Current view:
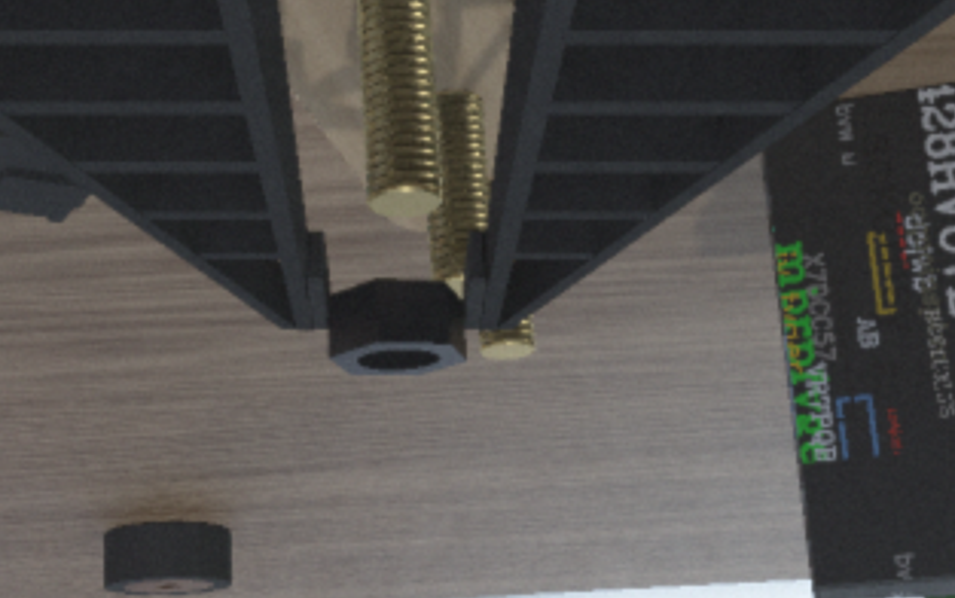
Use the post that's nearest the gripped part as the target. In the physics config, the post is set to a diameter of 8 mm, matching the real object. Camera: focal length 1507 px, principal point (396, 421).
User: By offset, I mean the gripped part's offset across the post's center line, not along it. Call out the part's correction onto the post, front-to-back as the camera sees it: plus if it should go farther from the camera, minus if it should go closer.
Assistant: -4.4 mm
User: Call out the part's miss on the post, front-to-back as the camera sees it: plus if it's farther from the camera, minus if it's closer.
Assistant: +4.4 mm
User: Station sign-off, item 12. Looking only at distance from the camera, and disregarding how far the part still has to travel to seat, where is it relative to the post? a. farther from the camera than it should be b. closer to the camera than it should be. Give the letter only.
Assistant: a
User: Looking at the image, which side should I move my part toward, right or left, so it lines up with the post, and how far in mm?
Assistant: Right, 1.5 mm
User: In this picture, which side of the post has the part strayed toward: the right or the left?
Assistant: It has strayed toward the left.
